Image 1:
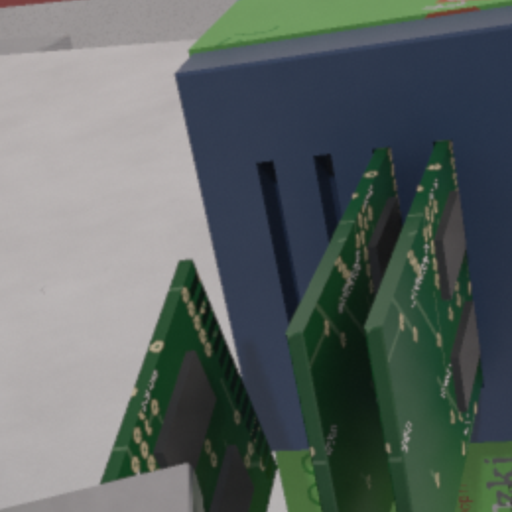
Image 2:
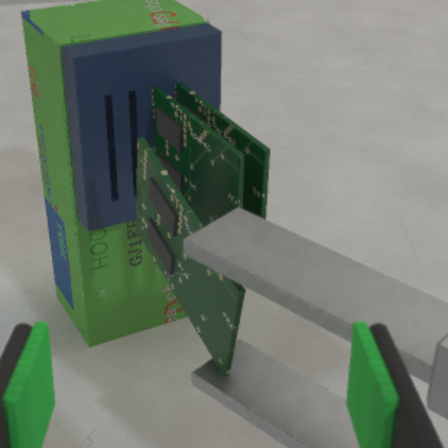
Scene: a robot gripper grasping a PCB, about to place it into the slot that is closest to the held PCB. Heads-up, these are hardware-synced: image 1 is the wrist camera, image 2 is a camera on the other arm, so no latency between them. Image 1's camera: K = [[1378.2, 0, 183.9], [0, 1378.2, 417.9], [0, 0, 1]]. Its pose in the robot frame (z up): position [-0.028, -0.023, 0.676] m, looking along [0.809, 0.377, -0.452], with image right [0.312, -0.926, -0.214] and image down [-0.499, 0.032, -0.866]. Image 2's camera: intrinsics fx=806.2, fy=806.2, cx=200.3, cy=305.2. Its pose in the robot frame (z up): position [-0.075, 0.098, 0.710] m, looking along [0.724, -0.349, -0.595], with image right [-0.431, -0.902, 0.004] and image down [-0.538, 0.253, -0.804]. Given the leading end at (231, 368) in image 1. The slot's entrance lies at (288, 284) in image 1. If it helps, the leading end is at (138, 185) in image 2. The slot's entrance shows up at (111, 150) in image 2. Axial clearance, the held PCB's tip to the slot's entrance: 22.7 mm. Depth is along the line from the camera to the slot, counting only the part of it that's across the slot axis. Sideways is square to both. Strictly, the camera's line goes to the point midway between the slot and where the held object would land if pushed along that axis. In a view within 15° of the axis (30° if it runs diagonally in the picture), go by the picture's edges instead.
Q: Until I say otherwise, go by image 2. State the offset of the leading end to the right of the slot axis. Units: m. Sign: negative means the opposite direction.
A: -0.0013
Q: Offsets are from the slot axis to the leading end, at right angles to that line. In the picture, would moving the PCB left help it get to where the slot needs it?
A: No
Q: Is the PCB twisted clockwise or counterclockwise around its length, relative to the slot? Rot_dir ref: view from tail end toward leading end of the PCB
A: Counterclockwise
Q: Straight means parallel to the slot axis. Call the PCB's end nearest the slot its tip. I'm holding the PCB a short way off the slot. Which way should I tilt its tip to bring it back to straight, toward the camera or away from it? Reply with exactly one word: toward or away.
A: away
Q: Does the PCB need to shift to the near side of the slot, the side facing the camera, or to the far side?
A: far
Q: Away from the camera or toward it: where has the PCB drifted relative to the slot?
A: Toward it
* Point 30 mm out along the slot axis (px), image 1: (229, 399)
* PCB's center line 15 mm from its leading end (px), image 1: (204, 464)
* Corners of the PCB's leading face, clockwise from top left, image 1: (179, 259), (193, 257), (278, 465), (265, 466)
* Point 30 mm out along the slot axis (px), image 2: (156, 195)
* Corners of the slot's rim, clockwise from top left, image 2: (104, 95), (111, 94), (118, 200), (111, 202)
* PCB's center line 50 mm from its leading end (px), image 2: (225, 323)
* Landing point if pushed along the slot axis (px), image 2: (106, 151)
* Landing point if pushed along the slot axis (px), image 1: (276, 285)
